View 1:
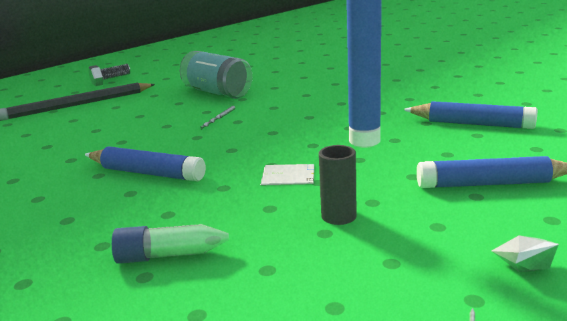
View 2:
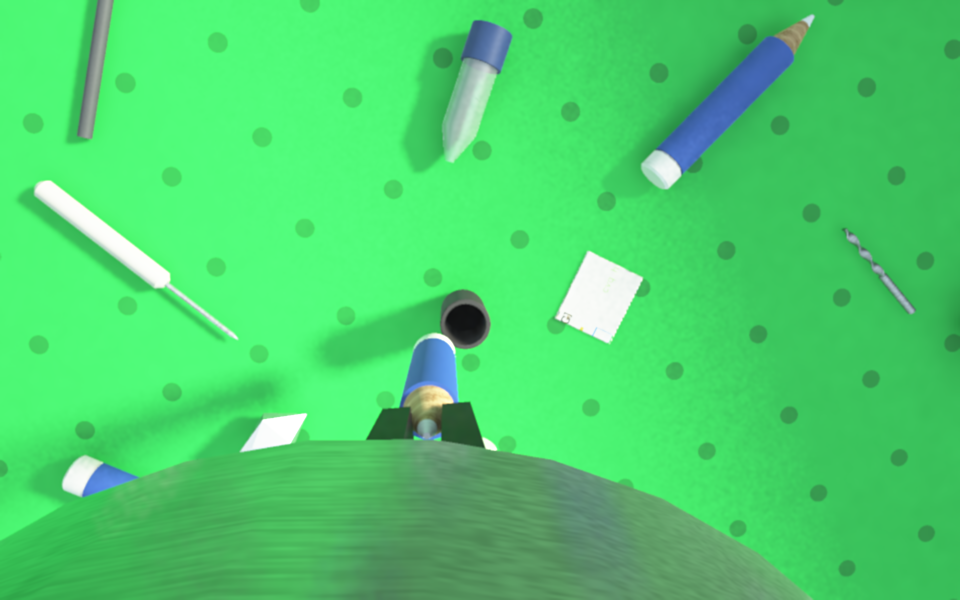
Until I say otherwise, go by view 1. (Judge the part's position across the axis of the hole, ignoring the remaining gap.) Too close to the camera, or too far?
Too close.
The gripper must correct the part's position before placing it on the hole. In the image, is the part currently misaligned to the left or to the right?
To the right
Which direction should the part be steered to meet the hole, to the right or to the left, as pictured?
It should be steered to the left.
